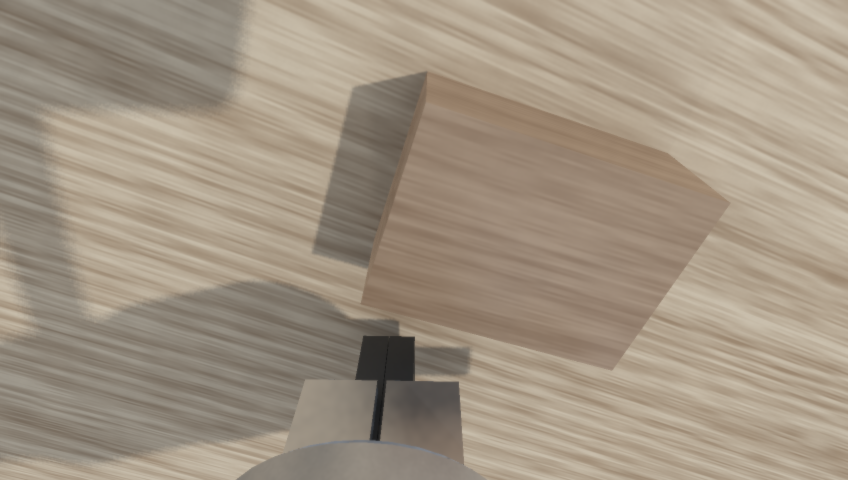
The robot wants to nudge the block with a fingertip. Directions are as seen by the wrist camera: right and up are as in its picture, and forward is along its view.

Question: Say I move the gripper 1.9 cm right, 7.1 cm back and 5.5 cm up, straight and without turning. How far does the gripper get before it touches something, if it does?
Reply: About 2.4 cm
